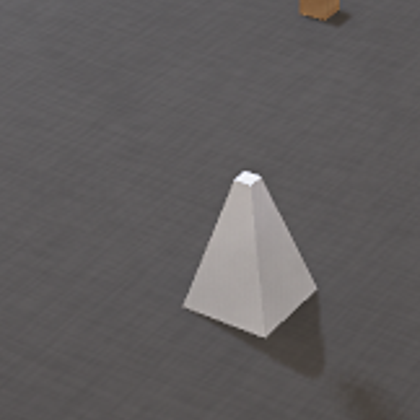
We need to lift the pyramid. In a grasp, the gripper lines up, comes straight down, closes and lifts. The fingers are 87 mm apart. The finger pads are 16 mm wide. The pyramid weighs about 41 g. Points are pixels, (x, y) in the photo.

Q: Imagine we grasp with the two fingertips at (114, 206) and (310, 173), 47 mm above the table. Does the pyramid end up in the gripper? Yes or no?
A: No
